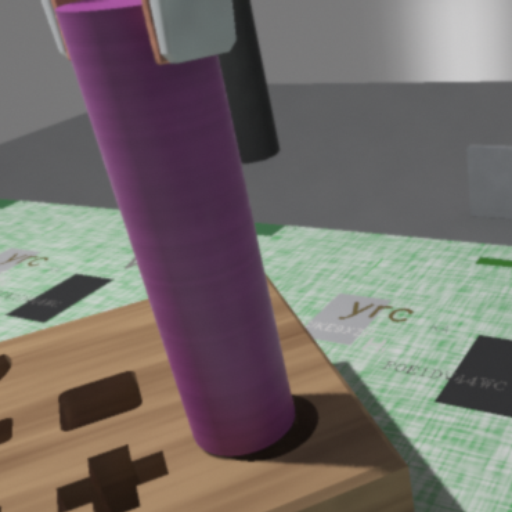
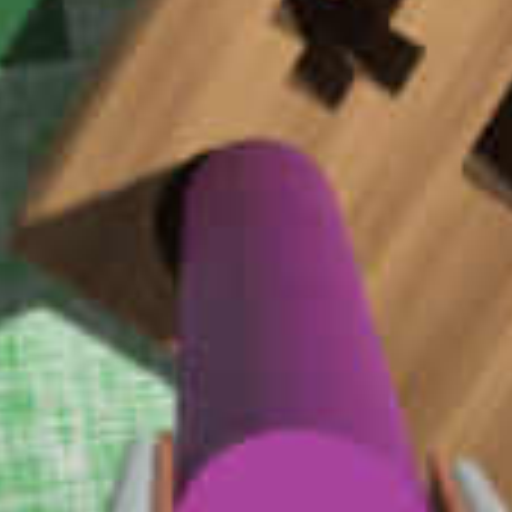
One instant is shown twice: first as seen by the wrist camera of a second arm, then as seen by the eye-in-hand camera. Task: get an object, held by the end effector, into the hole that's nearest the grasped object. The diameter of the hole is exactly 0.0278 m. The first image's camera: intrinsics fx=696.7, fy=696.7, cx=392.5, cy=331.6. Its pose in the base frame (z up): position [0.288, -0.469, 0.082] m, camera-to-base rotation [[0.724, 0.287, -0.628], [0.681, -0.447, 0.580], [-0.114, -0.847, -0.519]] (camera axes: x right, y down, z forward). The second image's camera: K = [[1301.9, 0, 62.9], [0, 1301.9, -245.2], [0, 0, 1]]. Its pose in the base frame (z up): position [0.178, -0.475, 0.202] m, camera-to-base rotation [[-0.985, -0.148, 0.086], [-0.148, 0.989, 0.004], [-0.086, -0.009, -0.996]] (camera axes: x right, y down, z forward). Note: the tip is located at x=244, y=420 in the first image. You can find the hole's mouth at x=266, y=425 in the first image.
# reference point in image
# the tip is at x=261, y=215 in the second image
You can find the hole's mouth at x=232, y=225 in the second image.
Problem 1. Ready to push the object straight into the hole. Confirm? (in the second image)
No. Move the object 5 mm to the left and 2 mm away from the viewer. Then slide it straight in.
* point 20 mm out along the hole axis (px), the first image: x=249, y=362
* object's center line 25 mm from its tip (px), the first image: x=222, y=340
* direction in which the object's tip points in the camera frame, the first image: [0.09, 0.84, 0.53]
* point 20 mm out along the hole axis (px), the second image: x=237, y=269
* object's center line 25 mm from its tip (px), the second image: x=268, y=270
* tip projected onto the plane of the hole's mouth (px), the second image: x=261, y=212
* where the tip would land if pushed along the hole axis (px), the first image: x=245, y=425
